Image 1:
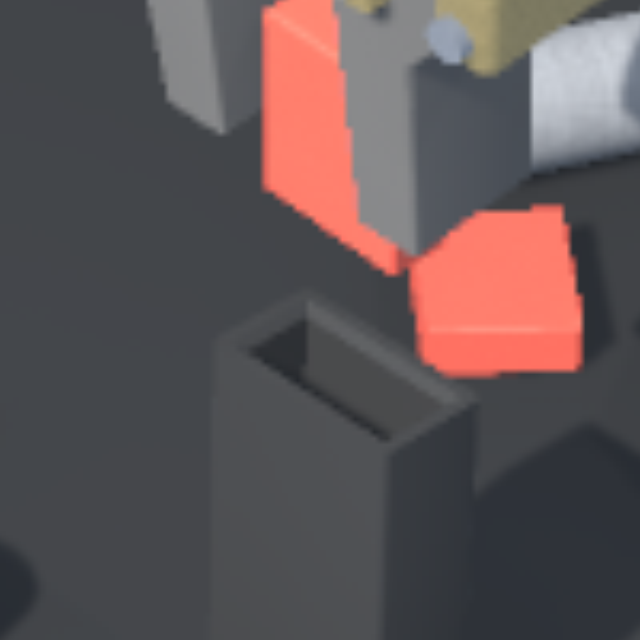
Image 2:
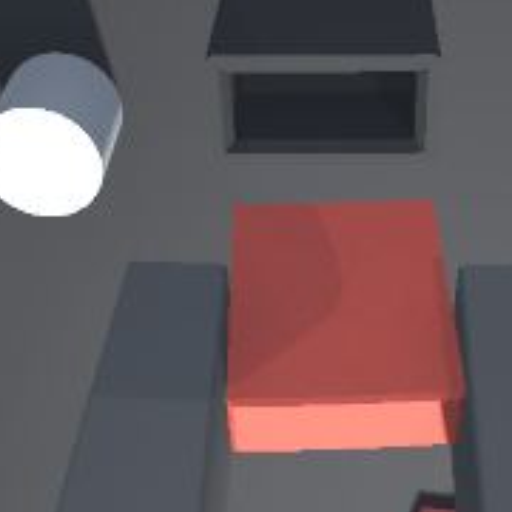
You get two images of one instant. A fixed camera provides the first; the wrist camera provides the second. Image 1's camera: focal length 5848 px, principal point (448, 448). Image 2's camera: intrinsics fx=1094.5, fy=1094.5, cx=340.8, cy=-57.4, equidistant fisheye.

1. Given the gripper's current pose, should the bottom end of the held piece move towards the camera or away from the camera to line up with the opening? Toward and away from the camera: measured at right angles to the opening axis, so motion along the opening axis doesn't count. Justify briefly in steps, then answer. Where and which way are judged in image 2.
Image 2: leading end at (333, 226), opening at (323, 111)
Image 1: leading end at (354, 219), opening at (345, 369)
Let g be the gap along the axis, d the offset away from image 2's camera, and s the offset to the right in image 2
s ≈ 1.3 mm
In image 2 it looks 11.0 mm out along the axis: 0.52 g + 0.86 d - 0.01 s = 11.0
In image 1 it looks 15.2 mm out along the axis: 0.79 g - 0.42 d - 0.44 s = 15.2
Solving: g = 20.3 mm, d = 0.6 mm
Answer: towards
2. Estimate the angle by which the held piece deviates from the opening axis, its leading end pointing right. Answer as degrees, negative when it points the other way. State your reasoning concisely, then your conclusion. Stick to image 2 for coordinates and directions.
Leading end at (333, 226)
20 mm back along its center line: (344, 387)
If it were straight, that would be at (330, 372)
The difference has a component of 14.1 px right
At about 12.3 px/mm, that's 14.1 / 12.3 = 1.1 mm
Its tail end leans asin(1.1 / 20) = 3° that way, so its leading end points left
Answer: -3
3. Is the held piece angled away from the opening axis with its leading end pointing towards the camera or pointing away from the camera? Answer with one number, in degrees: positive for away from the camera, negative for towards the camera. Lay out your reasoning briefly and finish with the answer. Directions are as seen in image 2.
If it were straight, the held piece would be seen about 37° from end-on
It's seen about 43° from end-on
Its tail end leans 43 - 37 = 6° away from the camera, so its leading end points towards the camera
Answer: -6
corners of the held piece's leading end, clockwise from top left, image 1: (273, 190), (316, 164), (436, 248), (394, 275)
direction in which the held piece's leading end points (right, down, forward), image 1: [-0.01, 0.72, 0.70]
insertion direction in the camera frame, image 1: [-0.04, 0.79, 0.62]
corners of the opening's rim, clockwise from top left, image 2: (229, 77), (417, 76), (415, 144), (233, 145)
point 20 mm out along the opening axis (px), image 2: (319, 219)
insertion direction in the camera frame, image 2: [0.00, -0.38, 0.92]
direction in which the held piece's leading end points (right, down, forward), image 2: [-0.05, -0.46, 0.88]
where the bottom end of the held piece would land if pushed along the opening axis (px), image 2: (335, 116)
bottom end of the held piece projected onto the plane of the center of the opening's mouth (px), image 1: (349, 377)
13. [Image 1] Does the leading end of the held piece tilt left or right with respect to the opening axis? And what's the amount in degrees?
right, 2°
